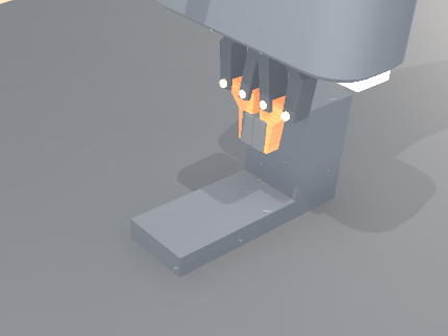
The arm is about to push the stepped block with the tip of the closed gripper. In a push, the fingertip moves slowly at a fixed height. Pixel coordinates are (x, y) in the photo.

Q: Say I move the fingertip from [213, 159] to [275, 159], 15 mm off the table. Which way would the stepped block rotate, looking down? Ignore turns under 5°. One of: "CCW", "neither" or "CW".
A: CW

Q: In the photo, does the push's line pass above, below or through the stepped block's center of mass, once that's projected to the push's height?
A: Above it

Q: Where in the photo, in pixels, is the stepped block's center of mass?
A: [272, 164]
